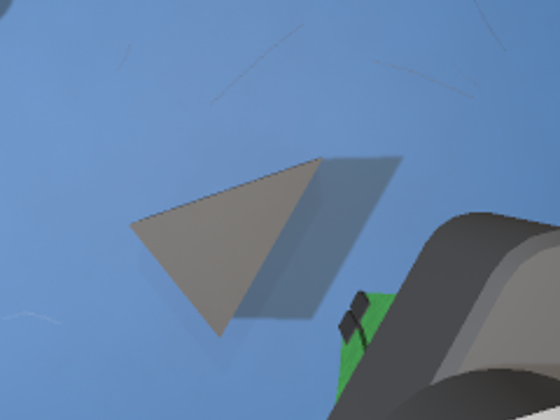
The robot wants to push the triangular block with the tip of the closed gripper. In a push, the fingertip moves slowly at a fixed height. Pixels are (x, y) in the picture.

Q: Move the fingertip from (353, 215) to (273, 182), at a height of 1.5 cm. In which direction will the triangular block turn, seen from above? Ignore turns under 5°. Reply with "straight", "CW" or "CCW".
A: CCW
